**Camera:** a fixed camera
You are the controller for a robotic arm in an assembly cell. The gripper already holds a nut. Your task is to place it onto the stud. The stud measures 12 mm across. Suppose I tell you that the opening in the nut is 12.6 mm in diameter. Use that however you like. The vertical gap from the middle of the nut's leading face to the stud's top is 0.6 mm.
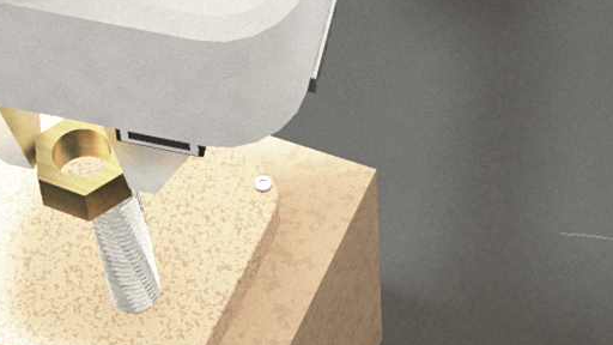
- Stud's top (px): [110, 184]
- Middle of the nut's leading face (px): [86, 180]
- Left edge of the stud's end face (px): [84, 190]
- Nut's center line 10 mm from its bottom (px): [81, 153]
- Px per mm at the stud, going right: 4.6
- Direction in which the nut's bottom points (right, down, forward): [0.01, 0.52, 0.85]
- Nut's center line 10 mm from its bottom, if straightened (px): [79, 152]
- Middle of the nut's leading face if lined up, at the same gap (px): [110, 183]
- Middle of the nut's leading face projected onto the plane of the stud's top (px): [86, 181]
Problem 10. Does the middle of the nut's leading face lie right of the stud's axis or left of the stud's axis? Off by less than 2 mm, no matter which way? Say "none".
Left
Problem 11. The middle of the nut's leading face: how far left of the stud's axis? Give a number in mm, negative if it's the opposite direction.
+5
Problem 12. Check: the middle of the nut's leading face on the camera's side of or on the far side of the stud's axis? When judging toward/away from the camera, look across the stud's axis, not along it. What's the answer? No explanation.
Far side
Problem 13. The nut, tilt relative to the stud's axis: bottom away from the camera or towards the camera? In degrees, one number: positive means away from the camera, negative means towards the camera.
+1
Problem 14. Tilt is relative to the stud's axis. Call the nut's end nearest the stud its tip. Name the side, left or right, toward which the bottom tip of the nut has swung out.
left
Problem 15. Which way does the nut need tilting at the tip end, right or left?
Right
